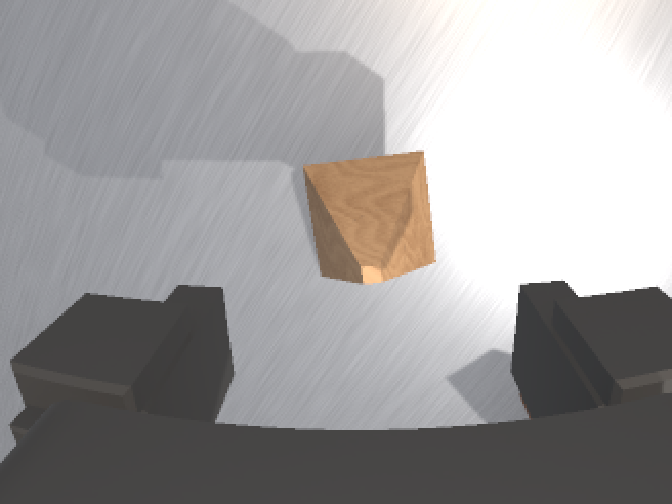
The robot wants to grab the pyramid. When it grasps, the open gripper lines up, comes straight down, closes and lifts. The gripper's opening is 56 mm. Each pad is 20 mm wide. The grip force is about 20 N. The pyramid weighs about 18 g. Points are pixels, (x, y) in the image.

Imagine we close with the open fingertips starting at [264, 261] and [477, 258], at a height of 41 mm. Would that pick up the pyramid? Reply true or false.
true
